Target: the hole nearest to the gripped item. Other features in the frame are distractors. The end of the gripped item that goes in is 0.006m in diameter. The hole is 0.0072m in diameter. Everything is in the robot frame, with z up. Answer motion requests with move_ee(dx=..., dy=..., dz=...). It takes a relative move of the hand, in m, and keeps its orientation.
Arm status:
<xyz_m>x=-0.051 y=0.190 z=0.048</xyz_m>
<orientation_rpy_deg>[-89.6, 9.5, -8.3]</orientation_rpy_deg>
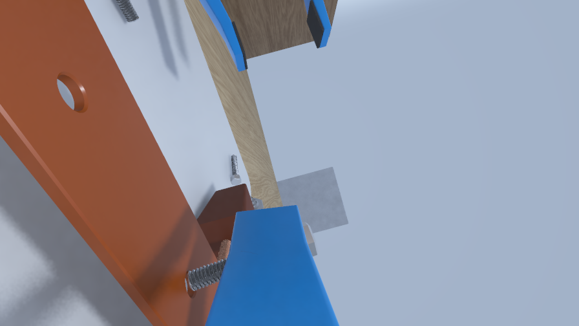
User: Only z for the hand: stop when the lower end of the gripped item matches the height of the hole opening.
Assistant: move_ee(dx=0.000, dy=0.000, dz=-0.001)
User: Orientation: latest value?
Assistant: [-89.6, 9.5, -8.3]
